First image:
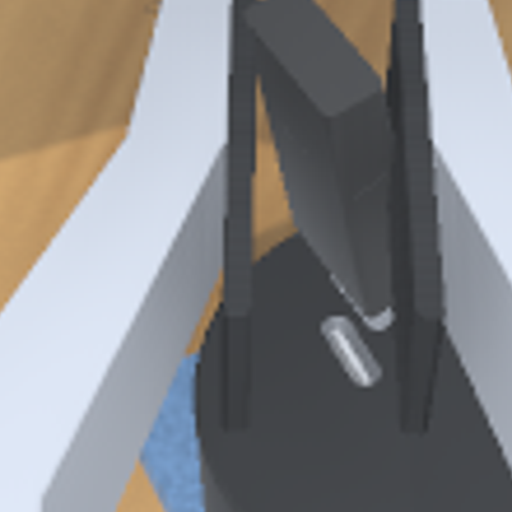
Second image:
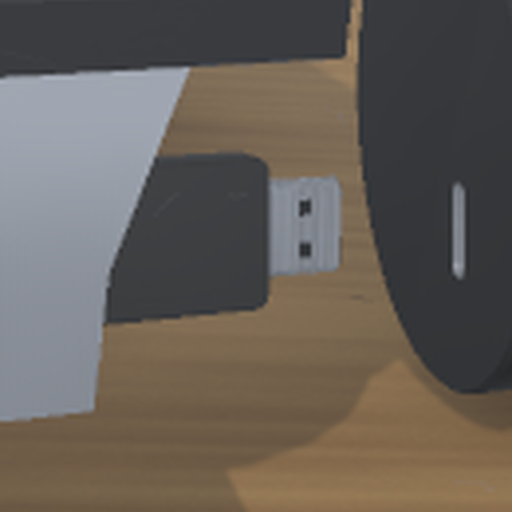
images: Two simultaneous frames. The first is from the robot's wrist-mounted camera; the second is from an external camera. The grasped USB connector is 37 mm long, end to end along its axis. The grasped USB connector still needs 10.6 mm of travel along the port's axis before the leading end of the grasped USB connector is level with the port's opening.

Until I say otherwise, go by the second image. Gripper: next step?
Tilt the grasped USB connector's back end 10 deg away from the viewer, pivoting on its tip. Twist it 5 deg clockwise, as seen from its back end. Shift the grasped USB connector 2 mm toward the bottom of the picture. Then slide it straight in.
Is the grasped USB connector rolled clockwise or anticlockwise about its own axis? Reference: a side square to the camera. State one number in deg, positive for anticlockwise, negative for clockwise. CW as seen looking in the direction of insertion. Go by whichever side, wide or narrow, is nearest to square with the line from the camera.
-12
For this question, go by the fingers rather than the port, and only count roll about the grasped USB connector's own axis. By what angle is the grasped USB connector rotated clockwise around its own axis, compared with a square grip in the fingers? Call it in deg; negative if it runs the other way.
-32
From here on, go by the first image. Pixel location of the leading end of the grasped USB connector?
[361, 296]
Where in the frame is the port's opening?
[351, 350]
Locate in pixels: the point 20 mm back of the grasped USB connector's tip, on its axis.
[337, 176]
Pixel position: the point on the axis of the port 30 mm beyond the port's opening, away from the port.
[355, 144]
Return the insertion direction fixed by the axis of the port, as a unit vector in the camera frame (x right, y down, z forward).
[0.02, 0.67, 0.74]
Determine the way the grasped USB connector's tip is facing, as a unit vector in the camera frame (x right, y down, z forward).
[0.13, 0.57, 0.81]
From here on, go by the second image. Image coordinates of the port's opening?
[458, 230]
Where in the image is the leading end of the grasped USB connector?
[335, 223]
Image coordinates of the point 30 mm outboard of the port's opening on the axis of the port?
[93, 263]
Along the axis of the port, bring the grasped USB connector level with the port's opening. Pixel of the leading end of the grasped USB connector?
[458, 212]
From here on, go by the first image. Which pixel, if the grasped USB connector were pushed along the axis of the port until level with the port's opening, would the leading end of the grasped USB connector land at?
[359, 361]
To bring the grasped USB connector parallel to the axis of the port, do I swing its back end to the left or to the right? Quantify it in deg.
6 deg right
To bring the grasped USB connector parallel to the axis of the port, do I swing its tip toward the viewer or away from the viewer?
toward
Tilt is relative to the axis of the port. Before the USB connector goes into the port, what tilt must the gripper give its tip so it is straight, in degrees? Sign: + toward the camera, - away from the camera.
+7°
